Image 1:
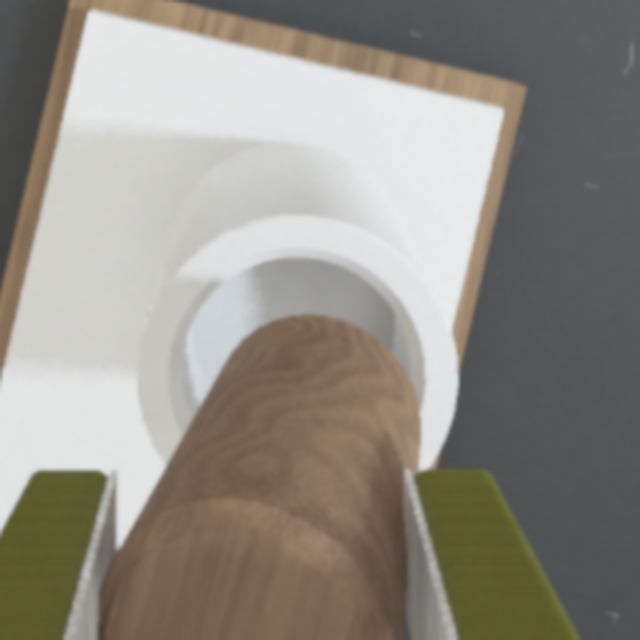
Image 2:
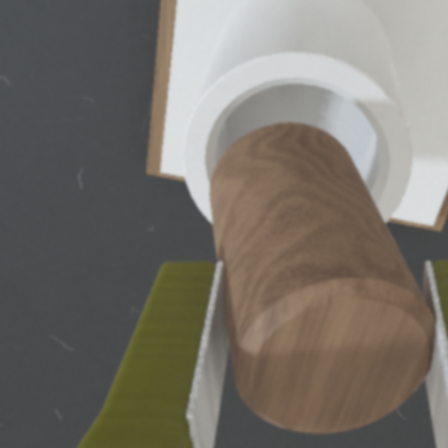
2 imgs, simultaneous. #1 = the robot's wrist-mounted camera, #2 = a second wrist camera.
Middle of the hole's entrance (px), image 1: (297, 376)
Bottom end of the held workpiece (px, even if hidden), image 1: (317, 413)
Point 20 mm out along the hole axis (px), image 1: (302, 440)
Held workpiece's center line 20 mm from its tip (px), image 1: (293, 487)
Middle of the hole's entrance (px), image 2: (297, 167)
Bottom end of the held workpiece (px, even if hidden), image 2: (283, 187)
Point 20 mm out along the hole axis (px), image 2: (294, 217)
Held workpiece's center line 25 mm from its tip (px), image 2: (305, 259)
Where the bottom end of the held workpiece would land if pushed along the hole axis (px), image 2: (285, 163)
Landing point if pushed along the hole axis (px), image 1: (313, 382)
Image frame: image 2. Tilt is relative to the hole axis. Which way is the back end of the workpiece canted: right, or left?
It's canted right.
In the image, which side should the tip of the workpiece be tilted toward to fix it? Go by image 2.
Right
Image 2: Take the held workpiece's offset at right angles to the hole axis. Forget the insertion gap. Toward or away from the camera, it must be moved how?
Away from the camera
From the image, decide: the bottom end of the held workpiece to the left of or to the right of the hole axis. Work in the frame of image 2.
Left
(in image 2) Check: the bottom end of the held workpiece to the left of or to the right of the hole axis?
Left
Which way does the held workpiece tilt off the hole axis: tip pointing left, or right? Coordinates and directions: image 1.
Right
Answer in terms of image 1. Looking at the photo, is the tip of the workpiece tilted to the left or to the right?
To the right.
